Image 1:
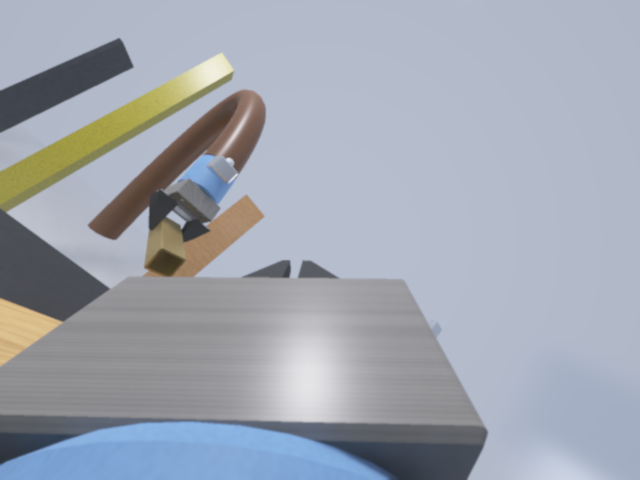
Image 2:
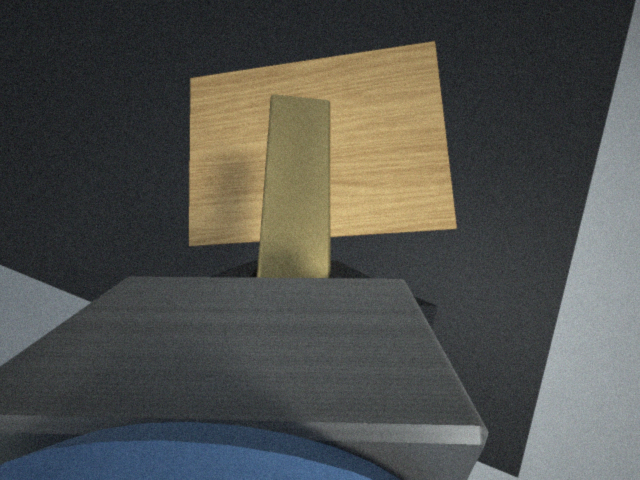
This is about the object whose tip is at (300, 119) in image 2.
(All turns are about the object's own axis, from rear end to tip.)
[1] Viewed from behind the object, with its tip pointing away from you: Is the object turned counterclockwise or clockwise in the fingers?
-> Clockwise
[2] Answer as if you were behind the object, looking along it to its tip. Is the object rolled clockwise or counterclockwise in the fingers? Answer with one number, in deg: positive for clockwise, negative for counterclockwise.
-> 7.8
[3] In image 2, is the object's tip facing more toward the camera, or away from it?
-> Away
